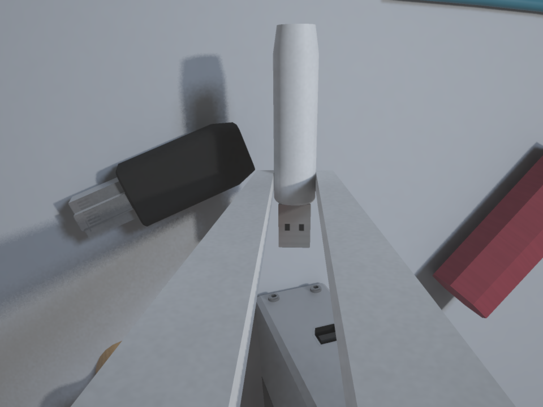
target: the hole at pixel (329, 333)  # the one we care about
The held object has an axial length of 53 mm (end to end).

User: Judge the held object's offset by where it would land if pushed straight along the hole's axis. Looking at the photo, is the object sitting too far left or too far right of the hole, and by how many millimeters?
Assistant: Too far left, 8.6 mm
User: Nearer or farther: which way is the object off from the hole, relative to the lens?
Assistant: Nearer
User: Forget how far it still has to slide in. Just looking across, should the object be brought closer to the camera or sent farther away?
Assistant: farther away
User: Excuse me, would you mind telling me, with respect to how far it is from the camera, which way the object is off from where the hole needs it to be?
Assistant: Too near the camera
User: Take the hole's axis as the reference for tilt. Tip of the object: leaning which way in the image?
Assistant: Left
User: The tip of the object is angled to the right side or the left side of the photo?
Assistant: It is angled to the left side.
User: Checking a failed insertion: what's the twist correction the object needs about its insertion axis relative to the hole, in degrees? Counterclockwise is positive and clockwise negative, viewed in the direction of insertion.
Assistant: 19°
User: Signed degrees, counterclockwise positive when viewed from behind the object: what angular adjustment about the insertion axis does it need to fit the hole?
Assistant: +19
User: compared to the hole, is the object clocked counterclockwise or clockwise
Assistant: clockwise
